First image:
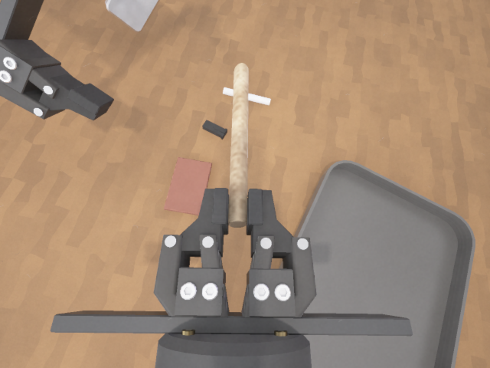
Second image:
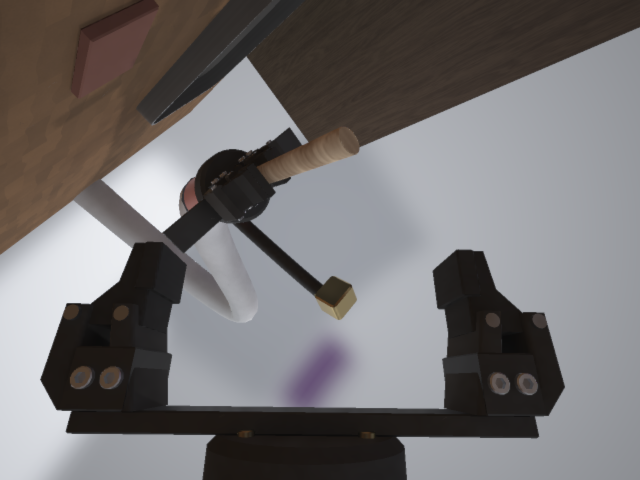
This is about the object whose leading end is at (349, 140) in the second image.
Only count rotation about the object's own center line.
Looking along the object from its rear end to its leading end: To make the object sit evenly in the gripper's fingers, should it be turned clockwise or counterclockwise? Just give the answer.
Counterclockwise
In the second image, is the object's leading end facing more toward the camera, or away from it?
Toward
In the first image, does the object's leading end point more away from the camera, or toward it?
Away
